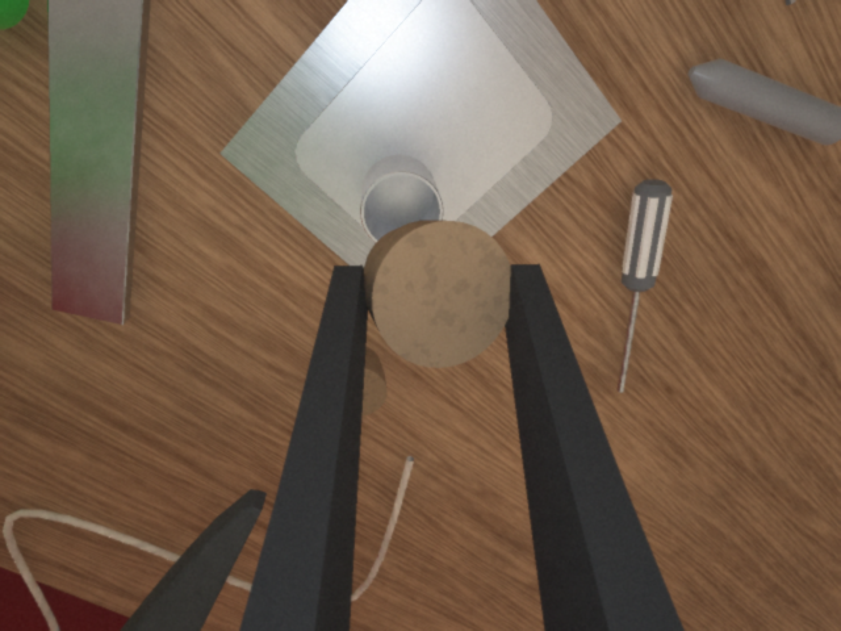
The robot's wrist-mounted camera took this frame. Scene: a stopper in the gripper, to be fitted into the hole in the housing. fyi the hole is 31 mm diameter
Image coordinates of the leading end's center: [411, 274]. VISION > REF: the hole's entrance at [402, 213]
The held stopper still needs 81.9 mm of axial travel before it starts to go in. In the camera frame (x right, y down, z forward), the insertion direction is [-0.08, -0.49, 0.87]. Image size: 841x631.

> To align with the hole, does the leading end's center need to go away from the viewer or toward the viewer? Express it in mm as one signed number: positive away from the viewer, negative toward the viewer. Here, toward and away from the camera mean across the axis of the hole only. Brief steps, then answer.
Leading end at [411, 274], hole at [402, 213]
Gap along the axis ≈ 81.9 mm
Pushed straight in, it lands at [398, 188]
Its miss has a component of 25.6 px toward the viewer
Scale that way ≈ 2.44 px/mm
Offset = 25.6 / 2.44 = 10.5 mm
Final answer: 10.5

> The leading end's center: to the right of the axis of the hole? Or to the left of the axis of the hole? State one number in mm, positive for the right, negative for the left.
0.0

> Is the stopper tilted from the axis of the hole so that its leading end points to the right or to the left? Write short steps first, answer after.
Leading end at [411, 274]
20 mm back along its center line: [435, 290]
If it were straight, that would be at [416, 311]
The difference has a component of 21.9 px to the right
At about 4.38 px/mm, that's 21.9 / 4.38 = 5.0 mm
Its tail end leans asin(5.0 / 20) = 14° that way, so its leading end points to the left
Final answer: Left

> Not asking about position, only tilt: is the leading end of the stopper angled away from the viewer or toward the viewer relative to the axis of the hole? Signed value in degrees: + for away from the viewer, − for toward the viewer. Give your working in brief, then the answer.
Leading end at [411, 274]
20 mm back along its center line: [435, 290]
If it were straight, that would be at [416, 311]
The difference has a component of 15.8 px toward the viewer
At about 3.87 px/mm, that's 15.8 / 3.87 = 4.1 mm
Its tail end leans asin(4.1 / 20) = 12° that way, so its leading end points away from the viewer
Final answer: 12

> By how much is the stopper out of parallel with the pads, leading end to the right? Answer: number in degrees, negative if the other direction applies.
-17

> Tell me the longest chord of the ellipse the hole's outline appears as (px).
76

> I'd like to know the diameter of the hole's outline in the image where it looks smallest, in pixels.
73

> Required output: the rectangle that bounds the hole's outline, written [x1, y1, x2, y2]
[364, 175, 439, 248]

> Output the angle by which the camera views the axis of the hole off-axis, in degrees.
18

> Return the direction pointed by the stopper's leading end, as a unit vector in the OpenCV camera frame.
[-0.30, -0.26, 0.92]

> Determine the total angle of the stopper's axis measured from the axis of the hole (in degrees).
19
